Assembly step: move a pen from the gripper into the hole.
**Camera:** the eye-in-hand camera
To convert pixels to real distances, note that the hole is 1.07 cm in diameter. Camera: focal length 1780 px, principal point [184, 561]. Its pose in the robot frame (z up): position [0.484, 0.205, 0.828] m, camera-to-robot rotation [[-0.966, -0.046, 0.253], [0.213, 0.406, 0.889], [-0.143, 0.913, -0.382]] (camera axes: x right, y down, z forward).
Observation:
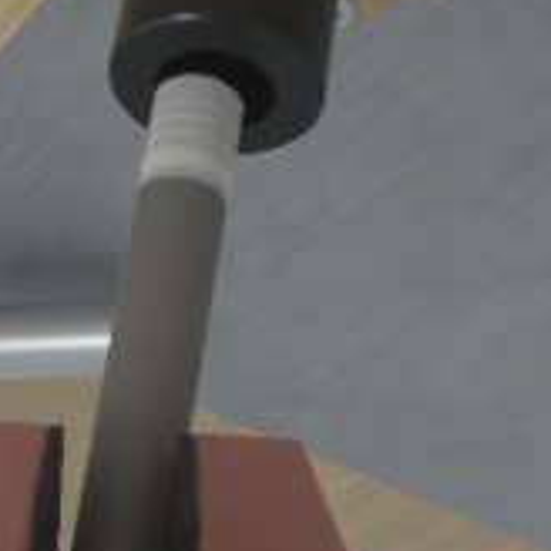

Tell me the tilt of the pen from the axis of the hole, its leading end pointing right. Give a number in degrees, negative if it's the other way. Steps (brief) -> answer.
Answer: Leading end at [200, 95]
30 mm back along its center line: [148, 396]
If it were straight, that would be at [148, 396]
The difference has a component of 0.7 px left
At about 12.36 px/mm, that's 0.7 / 12.36 = 0.1 mm
Its rear end leans asin(0.1 / 30) = 0° that way
=> 0

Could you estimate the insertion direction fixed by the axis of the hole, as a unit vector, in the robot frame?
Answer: [0.00, 0.00, -1.00]

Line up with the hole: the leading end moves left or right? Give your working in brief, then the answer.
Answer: Leading end at [200, 95], hole at [215, 91]
Gap along the axis ≈ 0.2 mm
Pushed straight in, it lands at [200, 93]
Its miss has a component of 14.2 px left
Scale that way ≈ 11.47 px/mm
Offset = 14.2 / 11.47 = 1.2 mm
=> Right

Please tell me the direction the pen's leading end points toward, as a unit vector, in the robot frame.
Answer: [0.00, 0.00, -1.00]

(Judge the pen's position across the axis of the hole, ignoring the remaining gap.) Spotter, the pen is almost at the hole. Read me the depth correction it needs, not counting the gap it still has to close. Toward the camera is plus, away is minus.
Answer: +0.7 mm

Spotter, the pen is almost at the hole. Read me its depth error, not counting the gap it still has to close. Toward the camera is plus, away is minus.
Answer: -0.7 mm

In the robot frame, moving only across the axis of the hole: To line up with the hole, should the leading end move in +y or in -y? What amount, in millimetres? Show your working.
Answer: Move right ≈ 1.2 mm, along [-0.95, 0.31, 0.00]
Move away from the camera ≈ -0.7 mm, along [0.31, 0.95, 0.00]
y: 1.2 × 0.31 + -0.7 × 0.95 = -0.3 mm
=> 0.3 mm -y

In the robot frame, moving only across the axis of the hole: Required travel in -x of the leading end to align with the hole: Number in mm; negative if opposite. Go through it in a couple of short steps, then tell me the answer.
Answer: Move right ≈ 1.2 mm, along [-0.95, 0.31, 0.00]
Move away from the camera ≈ -0.7 mm, along [0.31, 0.95, 0.00]
x: 1.2 × -0.95 + -0.7 × 0.31 = -1.4 mm
=> +1.4

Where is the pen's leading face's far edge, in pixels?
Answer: [197, 114]

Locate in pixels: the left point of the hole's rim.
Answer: [155, 80]

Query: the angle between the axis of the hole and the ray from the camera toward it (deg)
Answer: 53

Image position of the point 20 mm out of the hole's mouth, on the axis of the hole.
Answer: [182, 287]

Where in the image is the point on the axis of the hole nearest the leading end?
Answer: [215, 92]
